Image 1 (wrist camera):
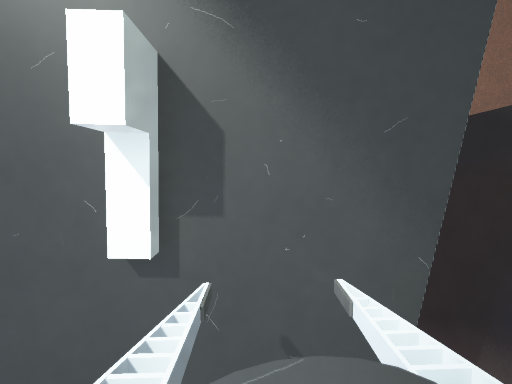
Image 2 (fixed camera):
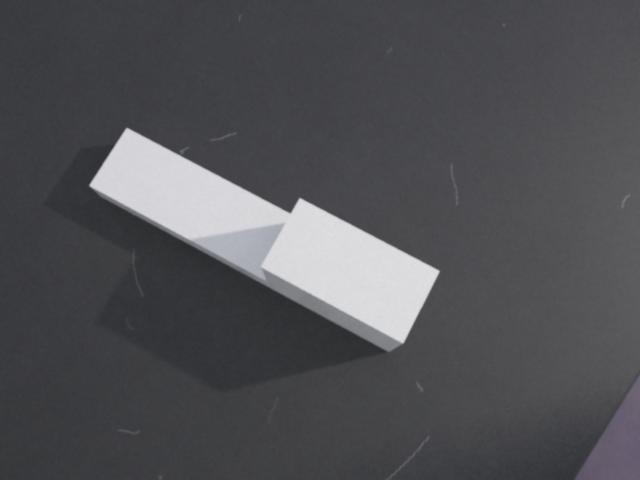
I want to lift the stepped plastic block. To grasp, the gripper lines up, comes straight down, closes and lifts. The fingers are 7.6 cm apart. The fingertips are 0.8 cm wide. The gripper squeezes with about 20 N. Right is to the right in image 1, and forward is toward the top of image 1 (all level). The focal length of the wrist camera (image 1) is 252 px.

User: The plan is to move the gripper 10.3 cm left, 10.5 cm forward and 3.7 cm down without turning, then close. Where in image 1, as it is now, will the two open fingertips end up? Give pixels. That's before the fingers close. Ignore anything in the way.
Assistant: [77, 126] and [181, 124]

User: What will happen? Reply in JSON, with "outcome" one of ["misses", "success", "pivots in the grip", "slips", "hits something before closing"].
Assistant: {"outcome": "success"}
